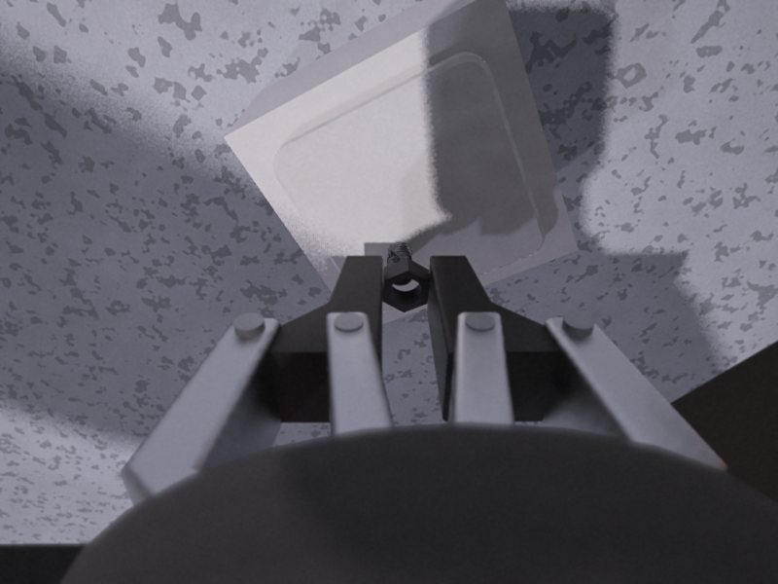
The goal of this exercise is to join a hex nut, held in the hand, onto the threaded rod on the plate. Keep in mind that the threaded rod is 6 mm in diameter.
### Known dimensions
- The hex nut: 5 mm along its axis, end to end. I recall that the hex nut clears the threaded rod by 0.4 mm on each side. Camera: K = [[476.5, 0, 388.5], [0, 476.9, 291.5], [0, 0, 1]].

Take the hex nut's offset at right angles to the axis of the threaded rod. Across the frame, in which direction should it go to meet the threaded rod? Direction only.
left
